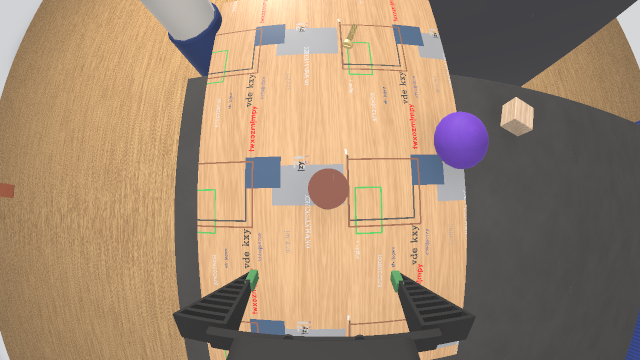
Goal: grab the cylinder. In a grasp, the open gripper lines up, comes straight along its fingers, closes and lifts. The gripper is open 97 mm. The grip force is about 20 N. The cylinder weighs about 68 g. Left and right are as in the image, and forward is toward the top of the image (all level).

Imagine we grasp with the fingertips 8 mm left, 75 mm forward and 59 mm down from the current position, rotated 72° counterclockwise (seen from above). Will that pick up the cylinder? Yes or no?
Yes
